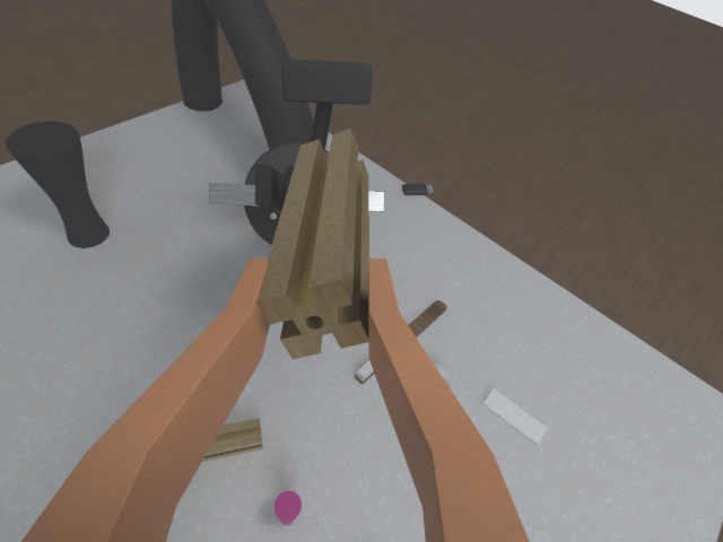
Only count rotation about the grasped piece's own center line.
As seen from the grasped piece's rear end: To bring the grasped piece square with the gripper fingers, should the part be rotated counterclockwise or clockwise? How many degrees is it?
Clockwise, 18°
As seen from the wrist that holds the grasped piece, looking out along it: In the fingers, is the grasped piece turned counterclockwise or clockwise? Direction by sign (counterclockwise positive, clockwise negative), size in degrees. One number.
18
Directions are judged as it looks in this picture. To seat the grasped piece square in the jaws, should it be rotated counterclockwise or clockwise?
Clockwise
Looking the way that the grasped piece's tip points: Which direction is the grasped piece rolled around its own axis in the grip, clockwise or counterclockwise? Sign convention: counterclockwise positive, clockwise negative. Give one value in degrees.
18
